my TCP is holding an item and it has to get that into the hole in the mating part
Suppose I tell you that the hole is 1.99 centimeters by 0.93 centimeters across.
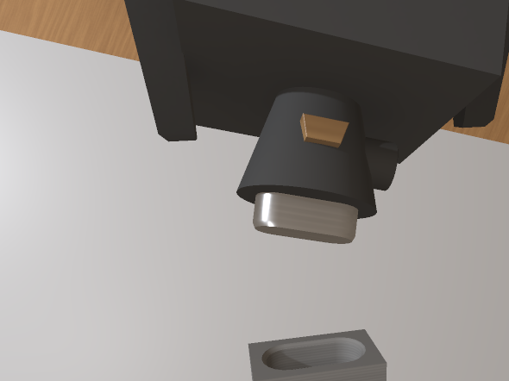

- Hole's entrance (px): (314, 352)
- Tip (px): (304, 235)
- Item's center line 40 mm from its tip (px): (328, 28)
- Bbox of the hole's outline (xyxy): [266, 339, 361, 367]
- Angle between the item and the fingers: 27°
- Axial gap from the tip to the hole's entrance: 24.3 mm
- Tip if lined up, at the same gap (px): (308, 237)
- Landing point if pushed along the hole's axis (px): (309, 348)

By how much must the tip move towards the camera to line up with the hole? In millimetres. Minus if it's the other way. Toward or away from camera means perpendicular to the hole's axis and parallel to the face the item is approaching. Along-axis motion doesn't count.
1.8

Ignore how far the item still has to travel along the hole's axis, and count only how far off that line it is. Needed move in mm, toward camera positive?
1.8 mm

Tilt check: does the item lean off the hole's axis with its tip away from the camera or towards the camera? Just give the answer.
Towards

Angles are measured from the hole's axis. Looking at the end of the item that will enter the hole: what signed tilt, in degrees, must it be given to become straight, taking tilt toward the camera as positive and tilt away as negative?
-26°

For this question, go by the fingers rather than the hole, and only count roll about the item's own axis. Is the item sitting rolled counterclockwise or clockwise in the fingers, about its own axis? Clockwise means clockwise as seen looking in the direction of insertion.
Counterclockwise

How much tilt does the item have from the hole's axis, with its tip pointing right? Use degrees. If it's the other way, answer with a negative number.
-9
